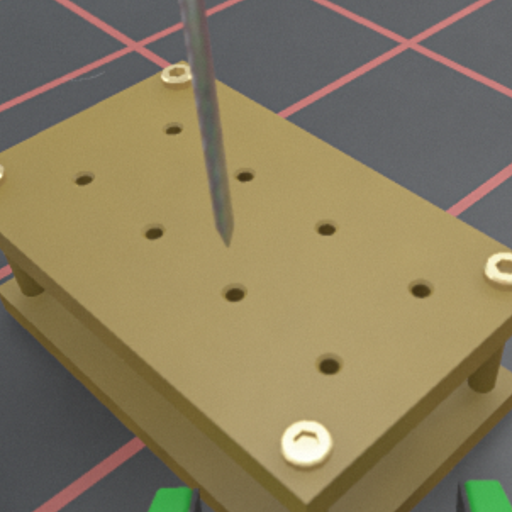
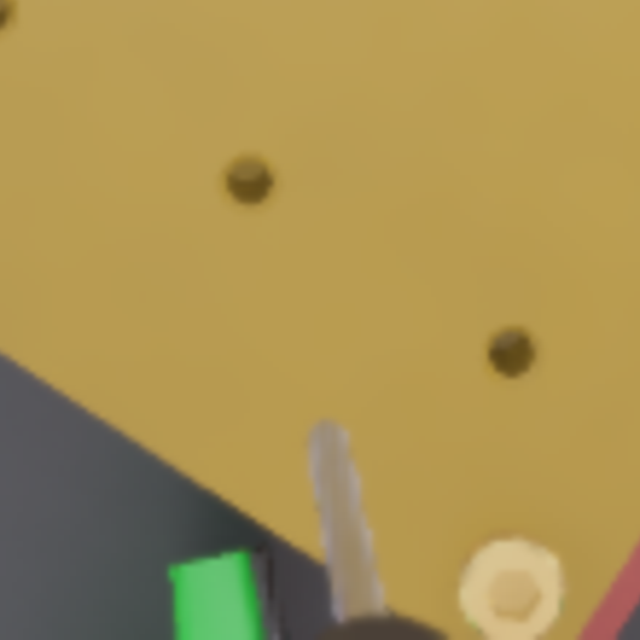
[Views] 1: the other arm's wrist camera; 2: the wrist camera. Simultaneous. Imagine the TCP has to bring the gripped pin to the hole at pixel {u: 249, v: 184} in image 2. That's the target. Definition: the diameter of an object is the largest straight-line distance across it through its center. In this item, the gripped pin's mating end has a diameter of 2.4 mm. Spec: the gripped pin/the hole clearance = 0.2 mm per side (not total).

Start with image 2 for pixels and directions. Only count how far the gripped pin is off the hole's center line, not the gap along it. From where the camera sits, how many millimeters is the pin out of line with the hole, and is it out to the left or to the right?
2.1 mm, to the right
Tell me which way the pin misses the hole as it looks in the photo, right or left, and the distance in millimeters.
Right, 2.1 millimeters
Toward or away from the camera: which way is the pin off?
Away from the camera
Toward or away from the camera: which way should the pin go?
Toward the camera
